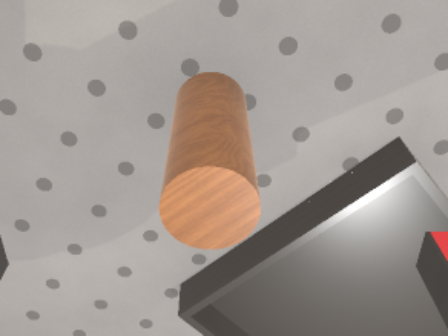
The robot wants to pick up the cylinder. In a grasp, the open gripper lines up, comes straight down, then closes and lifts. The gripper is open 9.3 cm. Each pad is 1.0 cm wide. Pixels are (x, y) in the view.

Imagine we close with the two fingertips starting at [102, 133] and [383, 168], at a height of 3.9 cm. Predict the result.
It's held firmly, and lifts cleanly.
